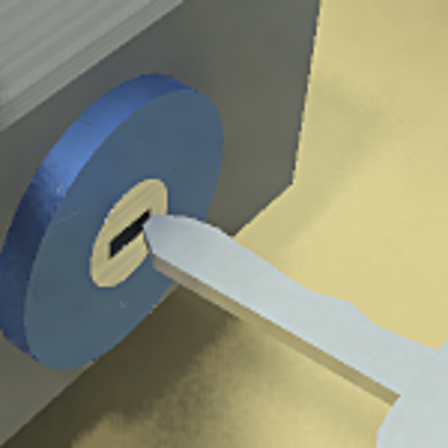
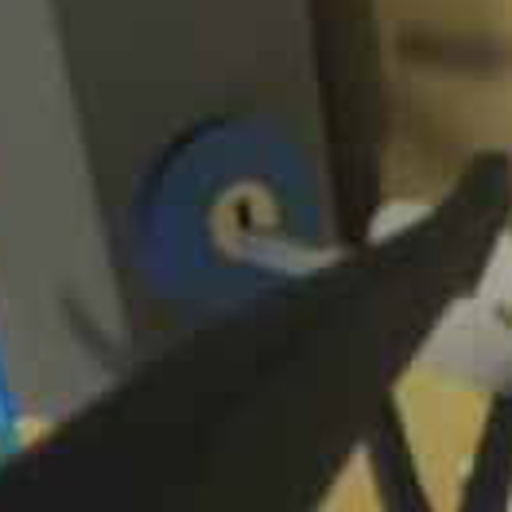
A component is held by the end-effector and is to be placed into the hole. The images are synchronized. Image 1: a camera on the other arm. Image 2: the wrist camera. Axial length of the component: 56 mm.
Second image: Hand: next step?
Roll the component 7.0 deg clockwise, as seen from its rear end. Shift the component 3.0 mm up in the image and 2.8 mm away from the camera. Then slide it straight in.
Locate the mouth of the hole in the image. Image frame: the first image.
[129, 233]
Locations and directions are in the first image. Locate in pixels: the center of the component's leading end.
[149, 227]
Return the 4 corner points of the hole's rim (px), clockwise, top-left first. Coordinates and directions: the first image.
[108, 241], [151, 206], [149, 225], [108, 261]
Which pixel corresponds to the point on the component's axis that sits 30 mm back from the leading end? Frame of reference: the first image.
[424, 381]
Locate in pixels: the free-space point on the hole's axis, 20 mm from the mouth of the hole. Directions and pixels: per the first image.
[297, 332]
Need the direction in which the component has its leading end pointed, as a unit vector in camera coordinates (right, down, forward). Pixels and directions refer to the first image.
[-0.75, -0.44, 0.50]
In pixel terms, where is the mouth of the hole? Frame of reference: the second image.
[244, 220]
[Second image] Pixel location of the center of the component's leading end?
[240, 238]
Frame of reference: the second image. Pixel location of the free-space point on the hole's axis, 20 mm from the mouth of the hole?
[340, 240]
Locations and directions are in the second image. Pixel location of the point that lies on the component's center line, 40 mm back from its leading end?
[445, 291]
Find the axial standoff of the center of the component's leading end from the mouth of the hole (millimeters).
3.3 mm
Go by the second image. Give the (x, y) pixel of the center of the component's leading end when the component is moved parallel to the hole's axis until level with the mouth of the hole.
[225, 235]
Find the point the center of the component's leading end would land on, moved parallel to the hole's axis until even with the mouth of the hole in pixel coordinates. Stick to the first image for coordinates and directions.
[122, 211]
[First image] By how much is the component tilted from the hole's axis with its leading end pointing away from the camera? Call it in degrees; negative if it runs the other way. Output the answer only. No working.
+1.6
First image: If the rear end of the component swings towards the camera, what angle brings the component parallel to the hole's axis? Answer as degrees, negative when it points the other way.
-1.6
